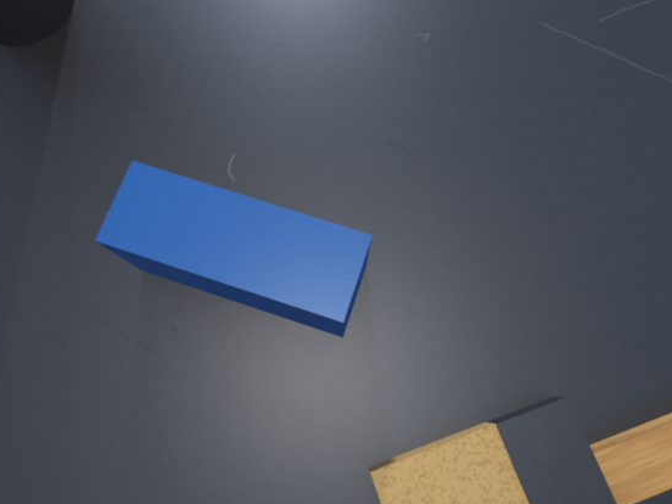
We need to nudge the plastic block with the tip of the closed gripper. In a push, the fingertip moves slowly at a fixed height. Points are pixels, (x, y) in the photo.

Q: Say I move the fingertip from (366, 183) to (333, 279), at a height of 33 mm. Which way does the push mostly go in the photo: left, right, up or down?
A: down

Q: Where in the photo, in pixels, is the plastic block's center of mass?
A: (244, 254)

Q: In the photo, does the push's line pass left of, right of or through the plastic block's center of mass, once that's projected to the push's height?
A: Right of it

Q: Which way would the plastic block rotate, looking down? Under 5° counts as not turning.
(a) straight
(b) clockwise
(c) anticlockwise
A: b
